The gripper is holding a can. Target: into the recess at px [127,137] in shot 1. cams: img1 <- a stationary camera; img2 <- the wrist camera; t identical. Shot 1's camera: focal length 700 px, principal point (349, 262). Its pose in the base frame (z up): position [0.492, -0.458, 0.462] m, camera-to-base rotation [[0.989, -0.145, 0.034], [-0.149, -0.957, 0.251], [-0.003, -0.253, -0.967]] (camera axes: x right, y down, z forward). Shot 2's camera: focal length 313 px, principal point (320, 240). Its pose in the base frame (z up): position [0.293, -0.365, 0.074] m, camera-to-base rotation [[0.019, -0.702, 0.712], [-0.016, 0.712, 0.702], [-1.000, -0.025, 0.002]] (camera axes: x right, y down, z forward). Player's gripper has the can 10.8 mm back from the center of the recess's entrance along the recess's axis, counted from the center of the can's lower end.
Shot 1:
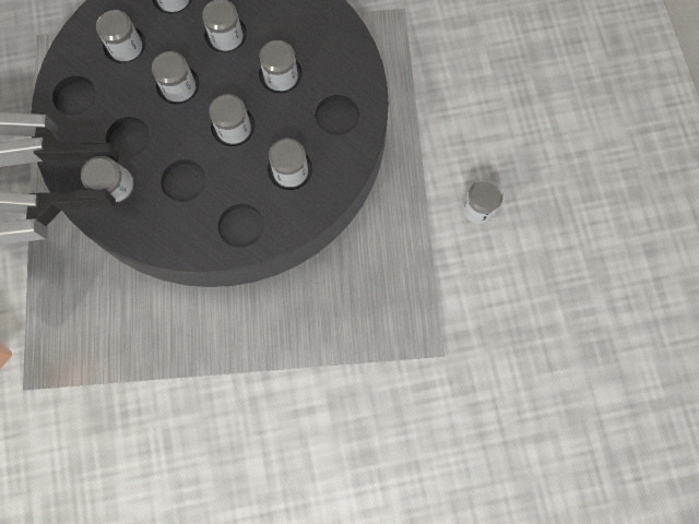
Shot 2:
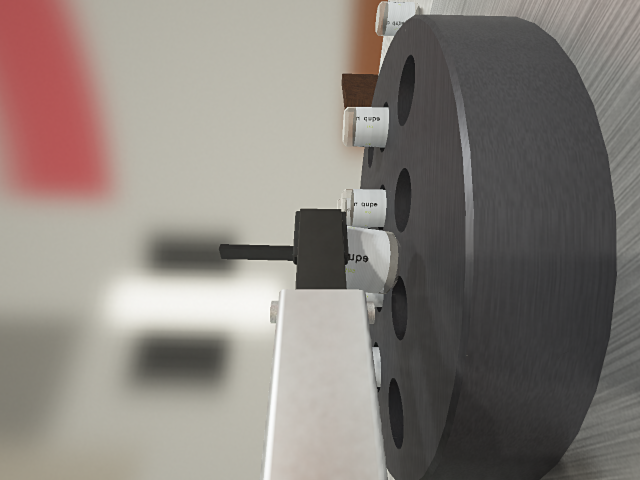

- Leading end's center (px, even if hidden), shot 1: (117, 184)
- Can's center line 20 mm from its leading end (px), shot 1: (105, 178)
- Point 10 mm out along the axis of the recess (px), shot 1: (123, 130)
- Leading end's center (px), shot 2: (391, 263)
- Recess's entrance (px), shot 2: (398, 307)
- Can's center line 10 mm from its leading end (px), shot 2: (364, 260)
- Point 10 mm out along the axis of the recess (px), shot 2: (377, 306)
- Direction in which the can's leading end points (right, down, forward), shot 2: [0.98, 0.12, 0.13]
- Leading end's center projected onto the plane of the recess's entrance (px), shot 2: (420, 264)
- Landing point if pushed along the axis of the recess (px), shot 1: (122, 190)

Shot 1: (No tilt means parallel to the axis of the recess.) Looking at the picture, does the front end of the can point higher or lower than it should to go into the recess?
higher

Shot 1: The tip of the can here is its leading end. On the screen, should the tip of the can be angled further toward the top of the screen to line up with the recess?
No

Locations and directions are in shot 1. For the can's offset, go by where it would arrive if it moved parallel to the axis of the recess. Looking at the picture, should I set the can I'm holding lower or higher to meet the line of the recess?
higher

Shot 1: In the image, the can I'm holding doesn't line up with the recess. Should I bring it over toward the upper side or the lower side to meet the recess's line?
upper
